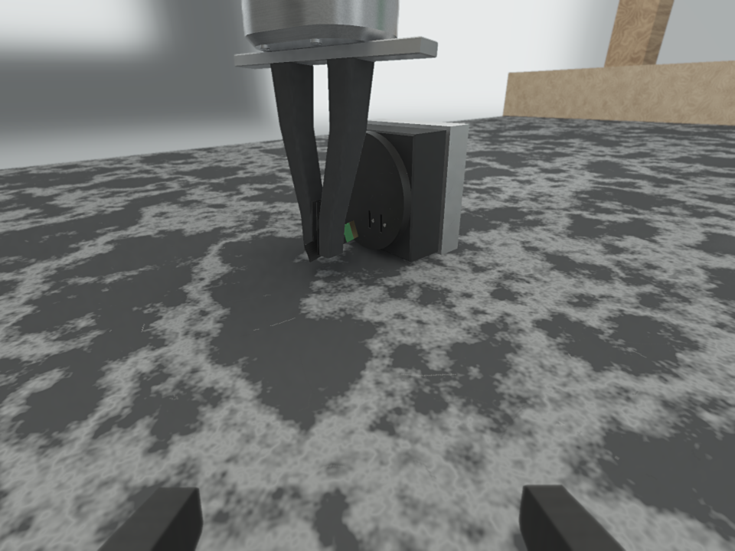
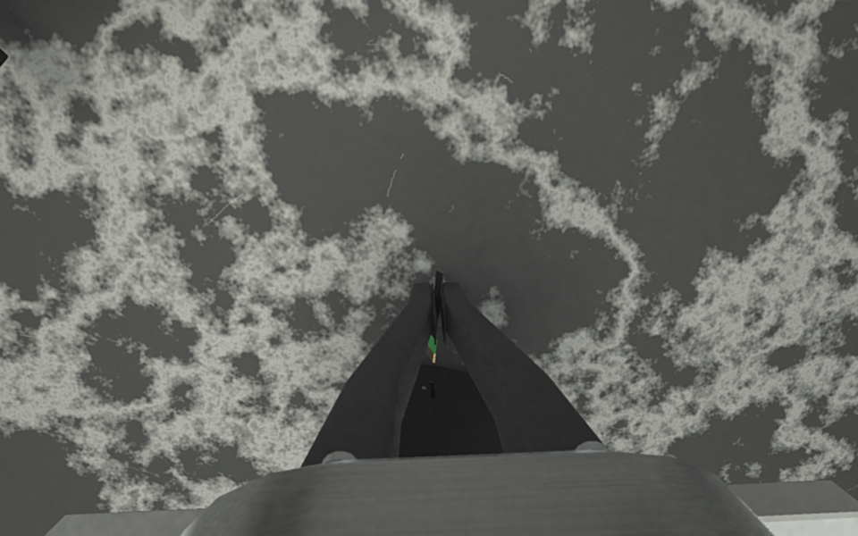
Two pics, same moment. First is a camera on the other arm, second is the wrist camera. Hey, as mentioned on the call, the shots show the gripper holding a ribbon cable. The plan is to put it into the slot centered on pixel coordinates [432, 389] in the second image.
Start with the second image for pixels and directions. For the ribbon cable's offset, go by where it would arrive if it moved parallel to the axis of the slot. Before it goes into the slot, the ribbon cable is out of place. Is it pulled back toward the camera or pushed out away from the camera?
Pushed out
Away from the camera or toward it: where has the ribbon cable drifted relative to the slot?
Away from it
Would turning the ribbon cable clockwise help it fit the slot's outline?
Yes.
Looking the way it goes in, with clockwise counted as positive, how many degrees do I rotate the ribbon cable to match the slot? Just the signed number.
+11
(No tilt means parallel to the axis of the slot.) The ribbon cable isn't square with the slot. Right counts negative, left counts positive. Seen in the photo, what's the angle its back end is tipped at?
6°
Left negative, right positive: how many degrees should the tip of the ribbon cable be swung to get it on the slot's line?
-6°
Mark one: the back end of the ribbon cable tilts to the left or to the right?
left
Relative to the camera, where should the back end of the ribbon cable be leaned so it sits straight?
Toward the camera
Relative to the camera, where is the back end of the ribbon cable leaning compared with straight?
Away from the camera
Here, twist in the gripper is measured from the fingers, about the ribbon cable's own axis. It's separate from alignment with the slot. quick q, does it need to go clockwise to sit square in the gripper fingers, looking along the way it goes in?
yes
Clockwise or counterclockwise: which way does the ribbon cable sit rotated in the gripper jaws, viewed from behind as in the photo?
Counterclockwise
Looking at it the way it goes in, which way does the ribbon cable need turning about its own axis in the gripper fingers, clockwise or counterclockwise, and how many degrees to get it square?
13° clockwise
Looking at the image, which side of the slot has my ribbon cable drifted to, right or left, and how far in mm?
Left, 4 mm
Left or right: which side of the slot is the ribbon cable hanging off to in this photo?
left
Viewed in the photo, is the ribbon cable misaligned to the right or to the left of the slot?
Left
